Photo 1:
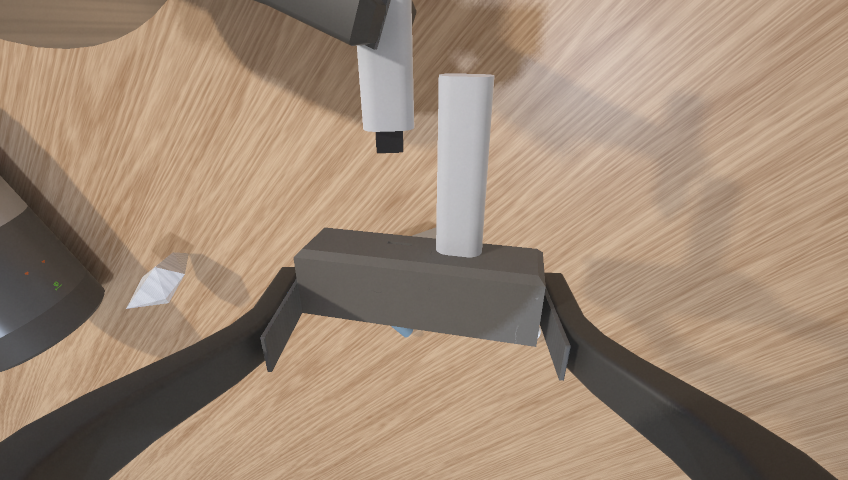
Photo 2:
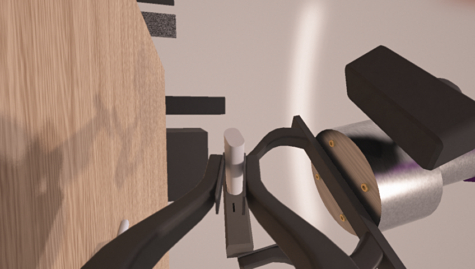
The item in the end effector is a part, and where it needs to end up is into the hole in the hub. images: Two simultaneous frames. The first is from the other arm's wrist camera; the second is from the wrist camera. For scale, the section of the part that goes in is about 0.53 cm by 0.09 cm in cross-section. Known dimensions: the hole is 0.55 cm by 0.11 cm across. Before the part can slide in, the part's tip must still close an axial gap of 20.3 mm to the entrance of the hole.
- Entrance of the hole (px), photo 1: [399, 243]
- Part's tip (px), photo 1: [390, 152]
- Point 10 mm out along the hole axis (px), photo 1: [398, 200]
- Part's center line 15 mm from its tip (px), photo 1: [386, 71]
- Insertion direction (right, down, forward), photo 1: [0.00, 0.90, 0.44]
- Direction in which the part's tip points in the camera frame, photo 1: [0.01, 0.90, 0.45]
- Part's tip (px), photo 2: [234, 190]
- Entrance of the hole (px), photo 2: [233, 207]
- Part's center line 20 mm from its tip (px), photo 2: [234, 167]
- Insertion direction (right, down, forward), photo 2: [0.00, 0.70, 0.72]
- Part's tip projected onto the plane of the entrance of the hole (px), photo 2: [234, 209]
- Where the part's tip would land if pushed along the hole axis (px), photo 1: [393, 243]
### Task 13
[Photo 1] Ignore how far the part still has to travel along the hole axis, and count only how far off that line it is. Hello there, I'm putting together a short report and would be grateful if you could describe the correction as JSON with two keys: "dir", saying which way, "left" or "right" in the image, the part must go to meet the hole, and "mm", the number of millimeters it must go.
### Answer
{"dir": "right", "mm": 1.4}
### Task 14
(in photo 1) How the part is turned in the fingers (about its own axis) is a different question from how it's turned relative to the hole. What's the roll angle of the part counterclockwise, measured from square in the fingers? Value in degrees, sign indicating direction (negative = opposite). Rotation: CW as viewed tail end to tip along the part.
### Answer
25.7
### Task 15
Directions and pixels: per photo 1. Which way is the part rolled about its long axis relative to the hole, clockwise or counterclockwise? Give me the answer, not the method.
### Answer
Counterclockwise
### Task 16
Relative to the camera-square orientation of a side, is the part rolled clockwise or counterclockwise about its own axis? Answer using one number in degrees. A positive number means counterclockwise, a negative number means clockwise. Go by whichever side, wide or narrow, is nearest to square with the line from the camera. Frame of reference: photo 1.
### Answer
0.8
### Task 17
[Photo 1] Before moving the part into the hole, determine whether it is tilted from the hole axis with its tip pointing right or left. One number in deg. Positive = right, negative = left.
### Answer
0.9
